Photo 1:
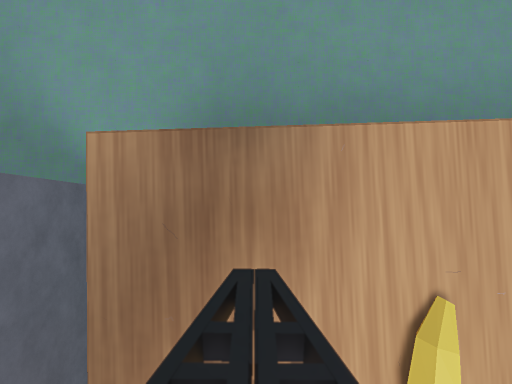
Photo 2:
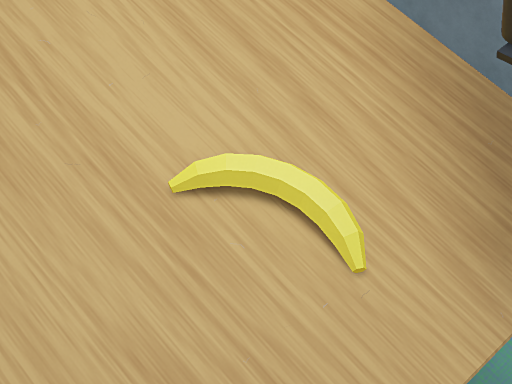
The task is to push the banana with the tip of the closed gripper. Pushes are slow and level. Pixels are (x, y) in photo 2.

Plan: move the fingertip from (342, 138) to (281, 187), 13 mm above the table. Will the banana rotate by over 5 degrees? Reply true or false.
false
